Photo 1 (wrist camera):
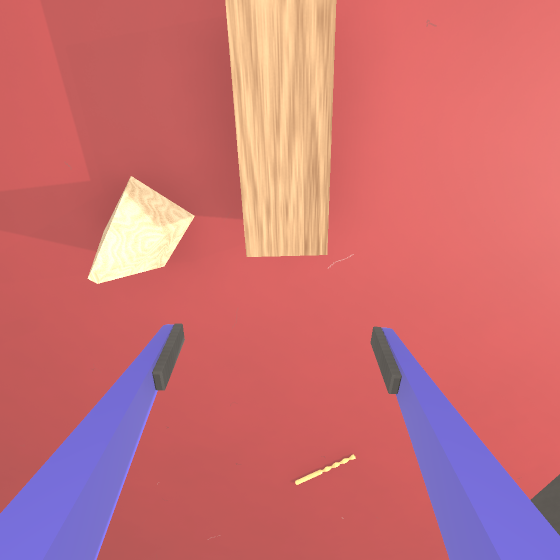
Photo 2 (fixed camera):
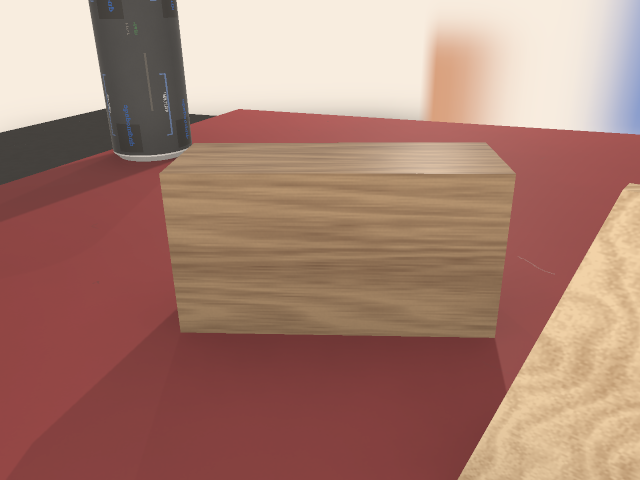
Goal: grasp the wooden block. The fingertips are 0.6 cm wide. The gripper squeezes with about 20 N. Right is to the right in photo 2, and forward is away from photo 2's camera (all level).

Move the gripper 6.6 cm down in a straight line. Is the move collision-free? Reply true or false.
true
